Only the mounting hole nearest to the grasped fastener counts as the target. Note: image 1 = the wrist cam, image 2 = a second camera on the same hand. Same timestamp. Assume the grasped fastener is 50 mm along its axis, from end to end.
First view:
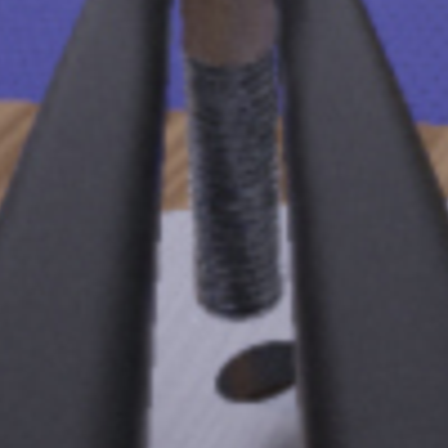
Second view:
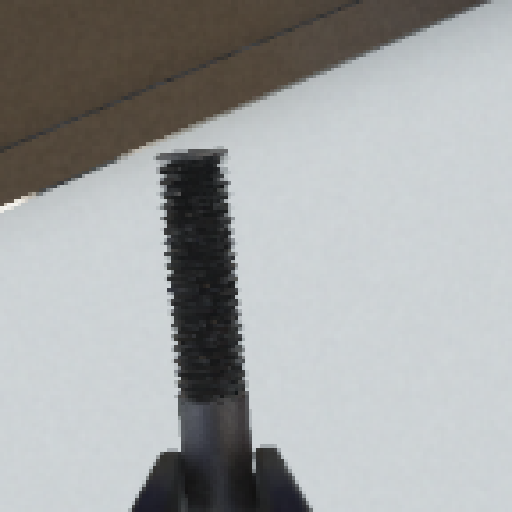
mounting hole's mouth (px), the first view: [263, 371]
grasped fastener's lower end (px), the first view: [239, 294]
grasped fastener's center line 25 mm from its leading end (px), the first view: [228, 51]
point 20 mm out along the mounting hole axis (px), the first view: [197, 175]
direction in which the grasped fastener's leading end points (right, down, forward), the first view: [0.04, 0.92, 0.40]
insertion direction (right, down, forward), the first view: [0.29, 0.92, 0.26]
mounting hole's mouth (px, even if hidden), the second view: [166, 81]
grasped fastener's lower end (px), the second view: [191, 151]
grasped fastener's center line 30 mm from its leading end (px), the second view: [215, 428]
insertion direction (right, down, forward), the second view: [-0.33, -0.90, -0.27]
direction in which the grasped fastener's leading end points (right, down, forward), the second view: [-0.09, -0.98, -0.15]
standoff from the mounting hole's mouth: 8 mm
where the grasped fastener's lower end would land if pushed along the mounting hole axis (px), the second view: [165, 81]
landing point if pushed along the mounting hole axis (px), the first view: [264, 369]
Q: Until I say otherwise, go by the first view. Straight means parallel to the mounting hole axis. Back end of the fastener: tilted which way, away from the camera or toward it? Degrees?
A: Toward the camera, 10°
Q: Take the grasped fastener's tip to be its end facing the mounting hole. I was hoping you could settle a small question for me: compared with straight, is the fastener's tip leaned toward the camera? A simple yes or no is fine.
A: No
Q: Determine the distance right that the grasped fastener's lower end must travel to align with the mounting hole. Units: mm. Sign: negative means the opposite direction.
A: 0
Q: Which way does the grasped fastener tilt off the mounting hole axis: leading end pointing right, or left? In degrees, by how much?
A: left, 13 deg
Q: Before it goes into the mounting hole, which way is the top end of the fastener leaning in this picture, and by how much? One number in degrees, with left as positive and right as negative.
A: -13°
